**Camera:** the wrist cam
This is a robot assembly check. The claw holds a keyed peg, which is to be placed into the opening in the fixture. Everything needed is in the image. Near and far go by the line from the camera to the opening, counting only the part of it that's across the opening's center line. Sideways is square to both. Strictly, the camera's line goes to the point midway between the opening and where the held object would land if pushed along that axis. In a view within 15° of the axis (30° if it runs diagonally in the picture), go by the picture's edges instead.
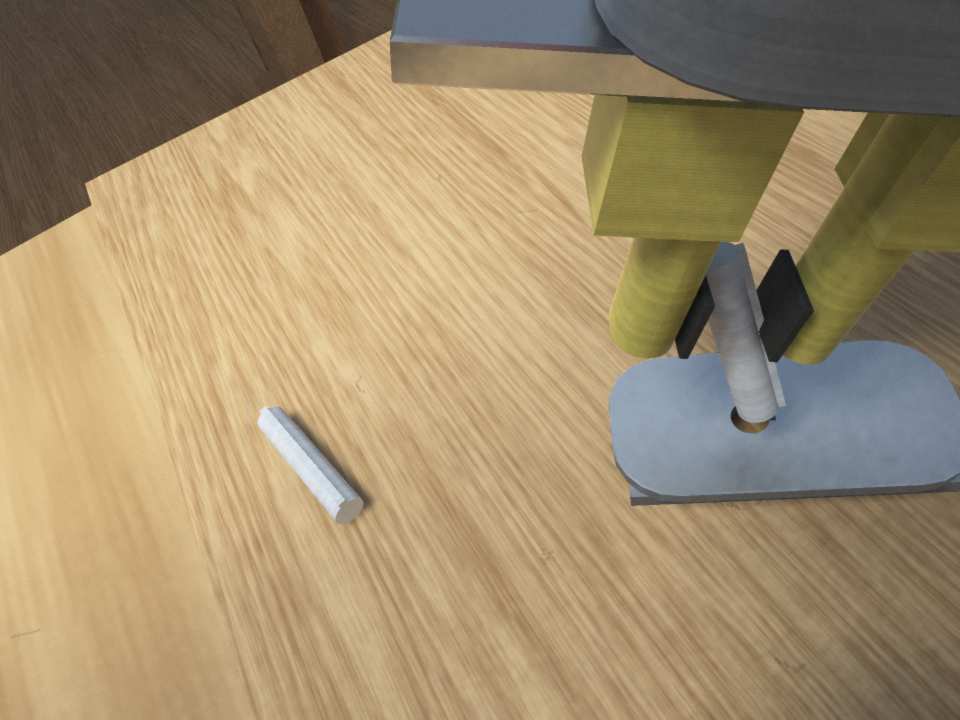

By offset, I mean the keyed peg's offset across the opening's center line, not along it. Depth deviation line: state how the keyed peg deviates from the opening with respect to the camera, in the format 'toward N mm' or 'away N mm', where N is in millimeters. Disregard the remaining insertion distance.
toward 5 mm
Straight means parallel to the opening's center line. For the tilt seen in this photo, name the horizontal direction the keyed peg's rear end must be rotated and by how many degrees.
Right, 20°
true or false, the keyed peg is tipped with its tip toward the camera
true
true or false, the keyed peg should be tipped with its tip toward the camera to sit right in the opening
false
